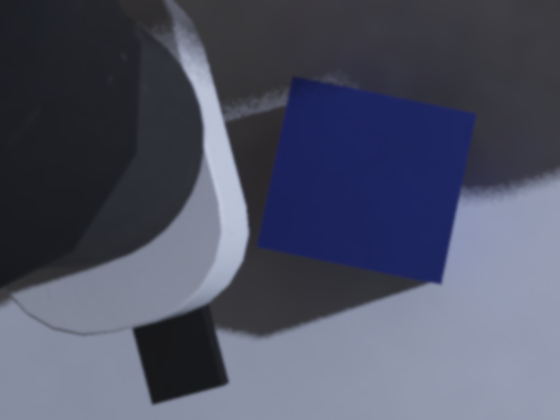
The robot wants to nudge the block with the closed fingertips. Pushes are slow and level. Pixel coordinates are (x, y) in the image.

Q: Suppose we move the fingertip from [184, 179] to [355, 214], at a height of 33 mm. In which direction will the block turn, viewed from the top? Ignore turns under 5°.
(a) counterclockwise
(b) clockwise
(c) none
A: a
